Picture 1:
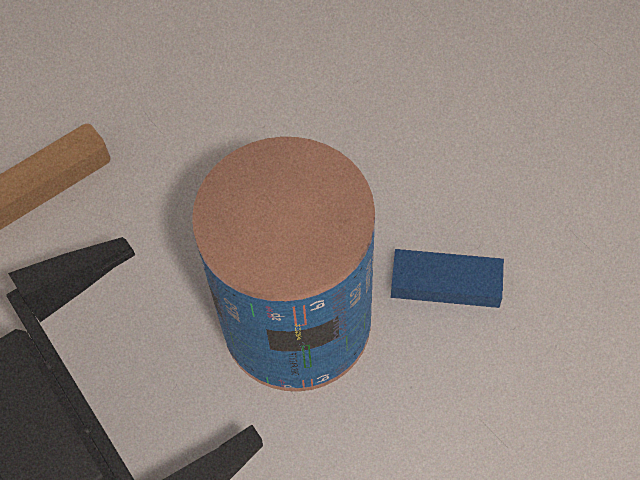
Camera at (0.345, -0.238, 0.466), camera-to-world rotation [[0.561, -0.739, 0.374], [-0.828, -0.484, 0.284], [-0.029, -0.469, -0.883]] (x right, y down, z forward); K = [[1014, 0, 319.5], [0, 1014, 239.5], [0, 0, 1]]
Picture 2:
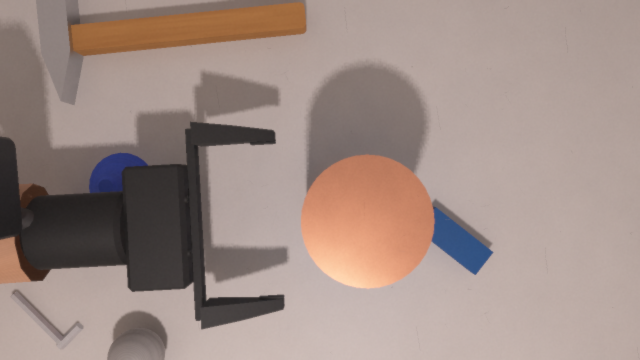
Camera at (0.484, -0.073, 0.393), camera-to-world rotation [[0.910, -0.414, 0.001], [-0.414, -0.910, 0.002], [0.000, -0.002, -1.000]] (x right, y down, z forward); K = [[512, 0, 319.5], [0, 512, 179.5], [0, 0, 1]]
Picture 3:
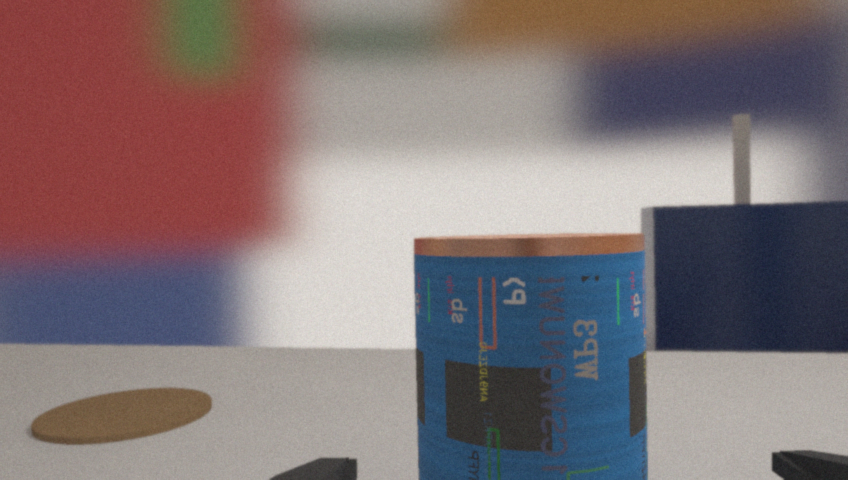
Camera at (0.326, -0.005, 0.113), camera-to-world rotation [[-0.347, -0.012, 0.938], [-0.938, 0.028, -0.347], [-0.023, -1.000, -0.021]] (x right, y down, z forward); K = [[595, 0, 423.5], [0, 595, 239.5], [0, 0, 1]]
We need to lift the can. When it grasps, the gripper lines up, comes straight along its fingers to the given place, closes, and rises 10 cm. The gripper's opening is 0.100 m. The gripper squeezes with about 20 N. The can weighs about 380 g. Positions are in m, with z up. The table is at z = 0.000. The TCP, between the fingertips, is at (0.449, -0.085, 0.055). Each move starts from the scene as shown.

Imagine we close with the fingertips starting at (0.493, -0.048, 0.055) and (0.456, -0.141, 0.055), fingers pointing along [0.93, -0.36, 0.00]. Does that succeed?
No.

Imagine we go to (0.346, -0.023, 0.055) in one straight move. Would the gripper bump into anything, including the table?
No.
